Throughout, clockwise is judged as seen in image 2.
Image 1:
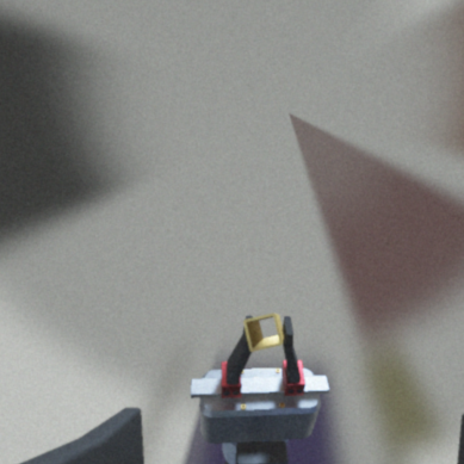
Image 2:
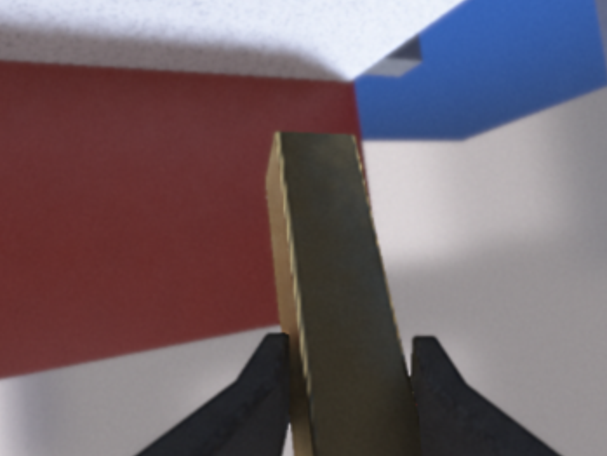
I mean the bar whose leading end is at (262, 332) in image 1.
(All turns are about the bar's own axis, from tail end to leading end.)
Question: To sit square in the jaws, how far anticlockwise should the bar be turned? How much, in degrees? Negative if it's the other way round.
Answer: +13.6
